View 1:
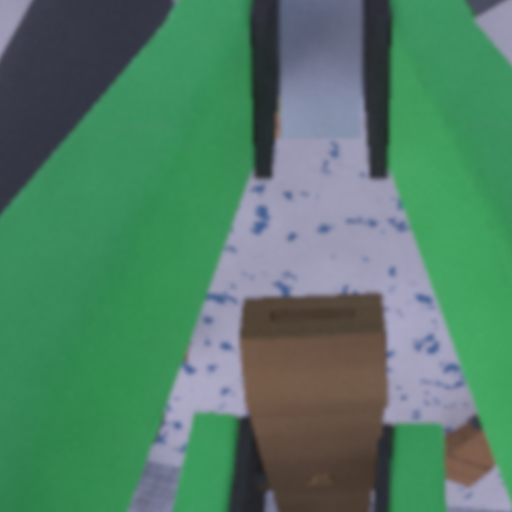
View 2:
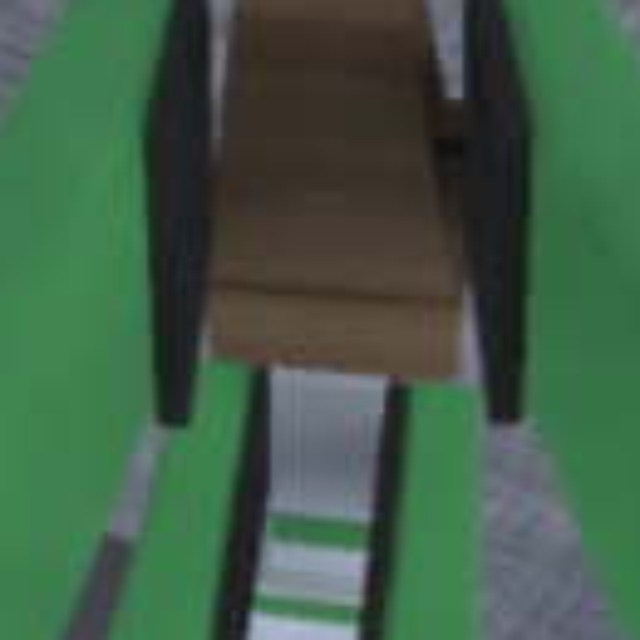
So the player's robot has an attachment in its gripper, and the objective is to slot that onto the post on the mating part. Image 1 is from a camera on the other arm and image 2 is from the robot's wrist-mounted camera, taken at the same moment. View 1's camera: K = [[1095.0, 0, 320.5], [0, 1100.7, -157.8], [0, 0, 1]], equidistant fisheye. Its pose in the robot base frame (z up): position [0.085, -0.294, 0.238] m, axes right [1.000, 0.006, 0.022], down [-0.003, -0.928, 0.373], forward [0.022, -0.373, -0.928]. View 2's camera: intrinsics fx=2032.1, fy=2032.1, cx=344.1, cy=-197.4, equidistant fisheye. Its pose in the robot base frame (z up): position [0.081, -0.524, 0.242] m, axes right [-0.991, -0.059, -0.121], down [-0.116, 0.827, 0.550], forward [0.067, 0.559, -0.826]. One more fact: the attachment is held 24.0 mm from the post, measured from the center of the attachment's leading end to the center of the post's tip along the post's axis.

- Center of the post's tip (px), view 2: (328, 374)
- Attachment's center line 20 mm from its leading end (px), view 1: (319, 429)
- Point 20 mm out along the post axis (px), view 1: (320, 267)
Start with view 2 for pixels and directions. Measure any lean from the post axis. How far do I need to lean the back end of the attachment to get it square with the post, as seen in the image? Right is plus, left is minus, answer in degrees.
2.7°
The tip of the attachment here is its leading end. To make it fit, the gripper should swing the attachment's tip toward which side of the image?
Left
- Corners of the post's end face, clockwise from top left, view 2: (272, 357), (387, 370), (385, 390), (269, 378)
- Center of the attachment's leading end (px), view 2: (340, 312)
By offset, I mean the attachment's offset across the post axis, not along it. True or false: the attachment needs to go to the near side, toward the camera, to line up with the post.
False
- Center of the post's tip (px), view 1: (320, 135)
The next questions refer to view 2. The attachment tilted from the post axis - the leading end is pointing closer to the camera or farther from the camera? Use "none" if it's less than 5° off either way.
none
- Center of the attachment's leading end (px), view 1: (312, 314)
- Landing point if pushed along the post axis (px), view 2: (333, 434)
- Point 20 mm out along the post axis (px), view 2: (333, 270)
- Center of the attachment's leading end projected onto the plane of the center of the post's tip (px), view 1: (311, 153)
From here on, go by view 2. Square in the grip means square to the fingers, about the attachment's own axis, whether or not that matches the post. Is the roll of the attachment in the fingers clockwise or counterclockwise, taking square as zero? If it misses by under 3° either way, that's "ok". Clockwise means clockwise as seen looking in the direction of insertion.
Clockwise
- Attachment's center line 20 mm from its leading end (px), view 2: (334, 182)
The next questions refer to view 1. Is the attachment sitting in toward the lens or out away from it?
in
